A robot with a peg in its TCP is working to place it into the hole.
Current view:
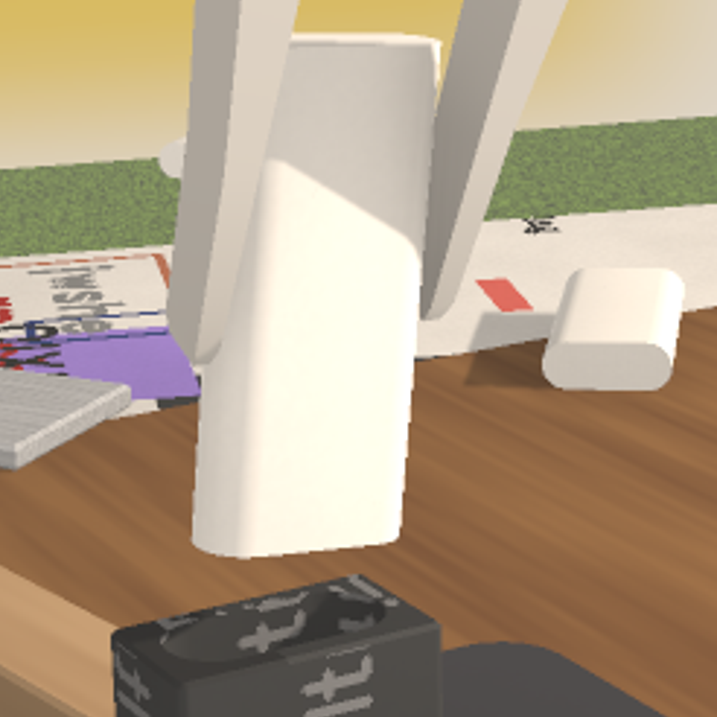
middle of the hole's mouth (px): [274, 625]
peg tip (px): [296, 537]
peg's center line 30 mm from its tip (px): [325, 143]
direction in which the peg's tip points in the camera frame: [-0.04, 0.96, 0.26]
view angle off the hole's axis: 67.0°
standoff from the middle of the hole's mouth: 7.8 mm
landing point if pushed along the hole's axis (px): [299, 632]

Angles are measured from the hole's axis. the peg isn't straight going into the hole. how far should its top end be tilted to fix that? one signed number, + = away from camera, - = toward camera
-3.1°

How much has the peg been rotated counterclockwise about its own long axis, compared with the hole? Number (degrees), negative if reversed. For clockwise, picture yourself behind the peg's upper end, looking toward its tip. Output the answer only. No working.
0.7

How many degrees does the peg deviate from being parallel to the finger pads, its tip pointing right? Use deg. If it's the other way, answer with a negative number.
-6.6

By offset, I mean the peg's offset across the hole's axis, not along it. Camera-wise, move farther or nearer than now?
Farther

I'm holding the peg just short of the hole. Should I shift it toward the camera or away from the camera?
I should shift it away from the camera.

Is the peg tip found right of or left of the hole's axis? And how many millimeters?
right, 1.9 mm

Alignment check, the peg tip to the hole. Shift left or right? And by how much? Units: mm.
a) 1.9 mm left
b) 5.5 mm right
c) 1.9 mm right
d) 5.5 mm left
a
